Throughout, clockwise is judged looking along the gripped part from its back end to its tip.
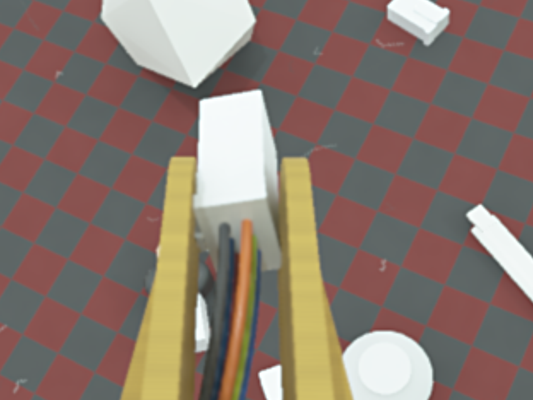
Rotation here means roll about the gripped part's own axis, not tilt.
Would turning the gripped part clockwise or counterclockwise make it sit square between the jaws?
Clockwise
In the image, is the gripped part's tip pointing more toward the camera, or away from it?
Away
